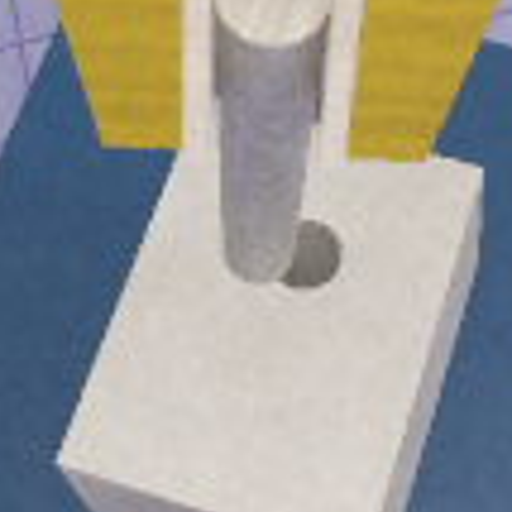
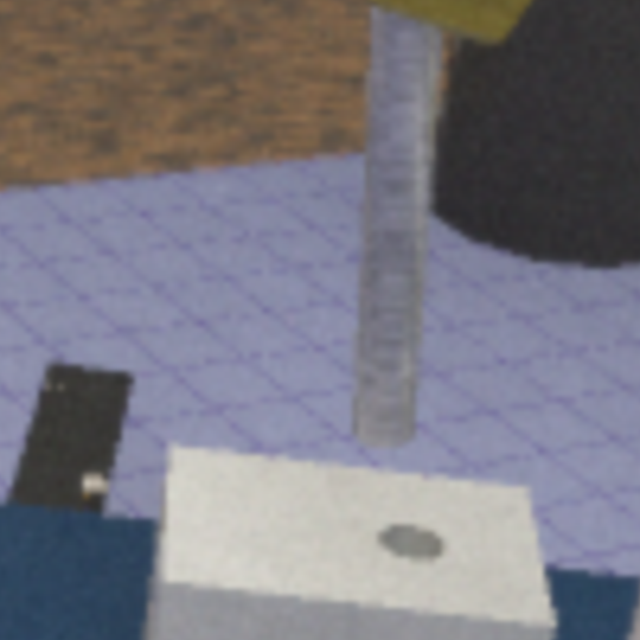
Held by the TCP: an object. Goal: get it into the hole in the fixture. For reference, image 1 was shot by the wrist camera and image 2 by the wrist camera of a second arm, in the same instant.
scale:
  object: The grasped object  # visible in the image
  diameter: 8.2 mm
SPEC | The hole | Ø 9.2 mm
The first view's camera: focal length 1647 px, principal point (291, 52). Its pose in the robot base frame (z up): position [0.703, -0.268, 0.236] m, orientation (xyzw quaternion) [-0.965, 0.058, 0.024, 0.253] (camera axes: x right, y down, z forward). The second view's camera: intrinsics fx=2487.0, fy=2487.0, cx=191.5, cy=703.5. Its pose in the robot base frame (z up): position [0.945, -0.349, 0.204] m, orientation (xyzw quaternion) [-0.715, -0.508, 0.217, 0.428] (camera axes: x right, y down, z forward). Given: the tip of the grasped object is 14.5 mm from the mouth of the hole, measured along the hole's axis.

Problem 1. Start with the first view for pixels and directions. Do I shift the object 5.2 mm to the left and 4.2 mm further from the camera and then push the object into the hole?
Not yet. That move goes the wrong way. Swing the object's tail end 4° to the left and 10° further from the camera, pivoting on its tip. Shift the object 5.2 mm to the right and 4.2 mm further from the camera. Then guide it straight in.
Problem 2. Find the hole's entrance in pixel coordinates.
(304, 254)
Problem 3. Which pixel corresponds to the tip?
(258, 249)
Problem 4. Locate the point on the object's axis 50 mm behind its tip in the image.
(265, 116)
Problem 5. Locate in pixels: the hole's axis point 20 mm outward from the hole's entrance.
(292, 186)
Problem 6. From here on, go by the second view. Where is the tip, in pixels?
(383, 430)
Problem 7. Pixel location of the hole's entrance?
(412, 542)
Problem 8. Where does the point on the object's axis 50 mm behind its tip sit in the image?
(404, 80)
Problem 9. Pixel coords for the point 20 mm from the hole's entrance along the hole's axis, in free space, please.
(439, 407)
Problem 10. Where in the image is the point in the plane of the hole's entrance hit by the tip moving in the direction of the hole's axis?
(365, 527)
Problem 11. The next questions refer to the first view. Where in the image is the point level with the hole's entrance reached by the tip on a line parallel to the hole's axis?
(269, 295)
